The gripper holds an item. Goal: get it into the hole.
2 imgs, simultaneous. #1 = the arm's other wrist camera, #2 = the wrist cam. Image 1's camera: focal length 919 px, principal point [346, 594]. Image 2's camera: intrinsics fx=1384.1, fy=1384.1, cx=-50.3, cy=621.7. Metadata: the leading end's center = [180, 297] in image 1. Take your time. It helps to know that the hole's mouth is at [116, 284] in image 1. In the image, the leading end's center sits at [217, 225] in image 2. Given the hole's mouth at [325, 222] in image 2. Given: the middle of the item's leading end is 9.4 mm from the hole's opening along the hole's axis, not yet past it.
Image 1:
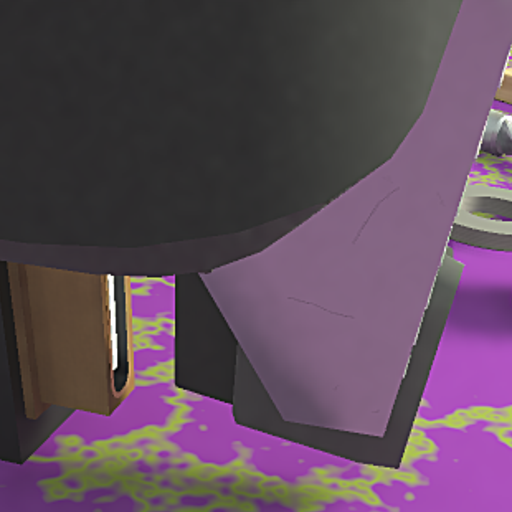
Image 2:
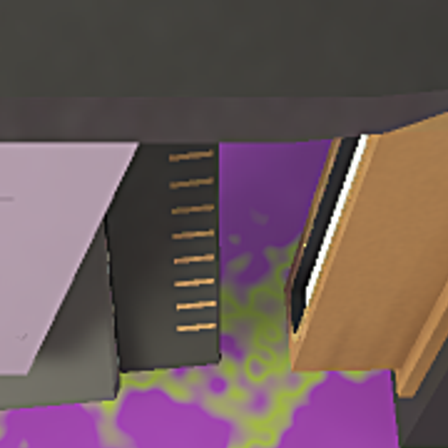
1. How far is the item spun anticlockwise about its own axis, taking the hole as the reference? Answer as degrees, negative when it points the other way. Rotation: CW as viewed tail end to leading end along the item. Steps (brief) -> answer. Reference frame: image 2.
Across its leading end, its midline runs from [215, 66] to [219, 354]
Matched to the hole, that would run from [219, 107] to [215, 318]
So it's rolled about 16° anticlockwise
=> +16

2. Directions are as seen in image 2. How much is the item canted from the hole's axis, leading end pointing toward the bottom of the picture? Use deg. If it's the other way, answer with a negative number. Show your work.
Leading end at [217, 225]
10 mm back along its center line: [104, 237]
If it were straight, that would be at [104, 228]
The difference has a component of 9.1 px toward the bottom of the picture
At about 11.62 px/mm, that's 9.1 / 11.62 = 0.8 mm
Its tail end leans asin(0.8 / 10) = 5° that way, so its leading end points toward the top of the picture
=> -5

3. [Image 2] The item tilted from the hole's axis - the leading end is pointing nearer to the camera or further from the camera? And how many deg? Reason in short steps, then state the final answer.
If it were straight, the item would be seen about 82° from end-on
It's seen about 87° from end-on
Its tail end leans 87 - 82 = 5° further from the camera, so its leading end points nearer to the camera
=> 5 degrees nearer
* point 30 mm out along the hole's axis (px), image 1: [325, 326]
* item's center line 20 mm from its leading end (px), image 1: [318, 341]
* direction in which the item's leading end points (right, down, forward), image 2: [0.99, -0.07, -0.16]
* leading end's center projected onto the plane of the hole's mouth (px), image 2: [324, 222]
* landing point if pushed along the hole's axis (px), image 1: [116, 284]

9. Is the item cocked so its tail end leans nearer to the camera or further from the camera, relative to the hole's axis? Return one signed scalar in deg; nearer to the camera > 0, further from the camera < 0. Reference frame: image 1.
-3

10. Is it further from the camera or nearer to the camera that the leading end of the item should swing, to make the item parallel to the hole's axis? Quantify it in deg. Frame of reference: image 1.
3 degrees further
